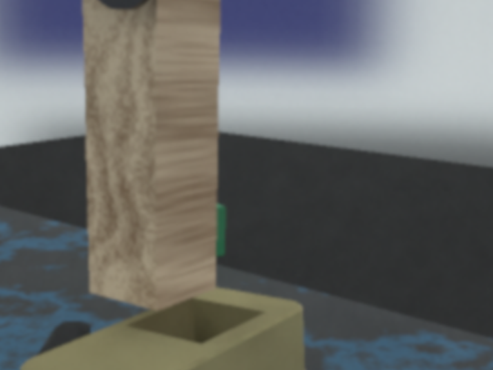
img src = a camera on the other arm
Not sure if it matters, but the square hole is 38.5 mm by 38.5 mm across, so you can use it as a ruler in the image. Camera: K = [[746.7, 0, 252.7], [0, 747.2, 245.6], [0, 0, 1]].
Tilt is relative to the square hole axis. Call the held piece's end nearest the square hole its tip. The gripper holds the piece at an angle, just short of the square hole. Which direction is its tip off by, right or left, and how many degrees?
Left, 5 degrees

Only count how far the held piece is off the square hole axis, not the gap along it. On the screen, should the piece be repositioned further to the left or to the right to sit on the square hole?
It should be repositioned further to the right.

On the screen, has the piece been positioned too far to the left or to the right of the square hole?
It has been positioned too far to the left.

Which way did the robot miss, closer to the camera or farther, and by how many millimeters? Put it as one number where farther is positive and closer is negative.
+4 mm

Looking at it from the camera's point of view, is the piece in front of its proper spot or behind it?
behind

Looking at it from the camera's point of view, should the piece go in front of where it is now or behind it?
front
